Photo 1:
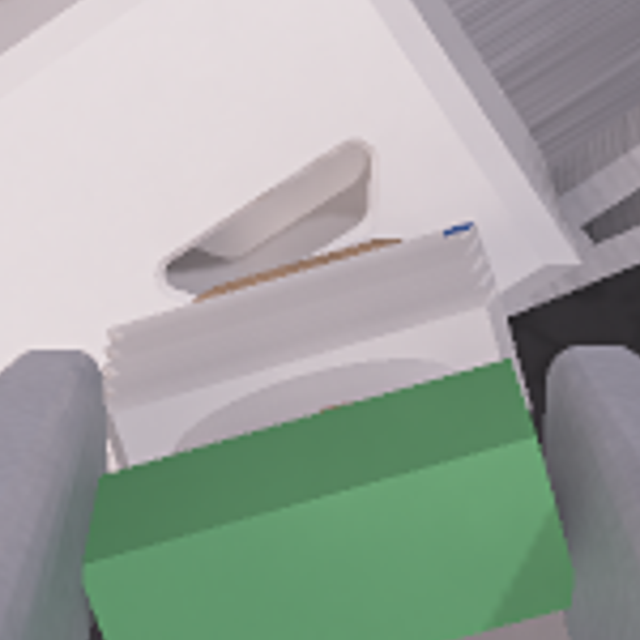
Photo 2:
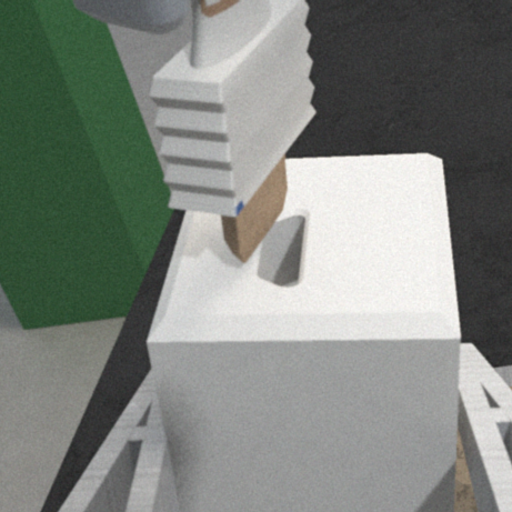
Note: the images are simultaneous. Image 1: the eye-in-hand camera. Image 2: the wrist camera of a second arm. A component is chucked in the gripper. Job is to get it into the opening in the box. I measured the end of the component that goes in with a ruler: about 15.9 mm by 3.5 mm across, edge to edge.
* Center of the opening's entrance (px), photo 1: [277, 237]
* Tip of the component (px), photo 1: [302, 279]
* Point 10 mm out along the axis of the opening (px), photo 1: [277, 283]
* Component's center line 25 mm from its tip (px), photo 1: [314, 406]
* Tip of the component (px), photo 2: [255, 234]
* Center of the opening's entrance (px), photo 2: [280, 245]
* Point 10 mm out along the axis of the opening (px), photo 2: [274, 177]
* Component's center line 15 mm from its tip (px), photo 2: [243, 130]
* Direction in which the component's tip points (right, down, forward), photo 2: [0.11, 0.78, 0.61]
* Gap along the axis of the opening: 1.9 mm
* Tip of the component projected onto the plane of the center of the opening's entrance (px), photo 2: [256, 246]
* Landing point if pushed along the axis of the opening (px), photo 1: [302, 271]

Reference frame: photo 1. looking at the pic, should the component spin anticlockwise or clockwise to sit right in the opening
anticlockwise

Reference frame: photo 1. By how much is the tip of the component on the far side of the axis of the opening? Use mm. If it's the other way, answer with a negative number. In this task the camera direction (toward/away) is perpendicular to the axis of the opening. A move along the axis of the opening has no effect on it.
2.6

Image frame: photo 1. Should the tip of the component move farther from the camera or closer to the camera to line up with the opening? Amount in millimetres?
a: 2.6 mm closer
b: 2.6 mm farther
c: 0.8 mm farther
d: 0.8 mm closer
a

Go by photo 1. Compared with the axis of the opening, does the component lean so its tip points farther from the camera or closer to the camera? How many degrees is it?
0.8° farther

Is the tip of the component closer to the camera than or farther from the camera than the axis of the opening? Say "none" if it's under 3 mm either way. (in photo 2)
none

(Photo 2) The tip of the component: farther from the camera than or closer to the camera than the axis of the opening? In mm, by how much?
0.4 mm farther
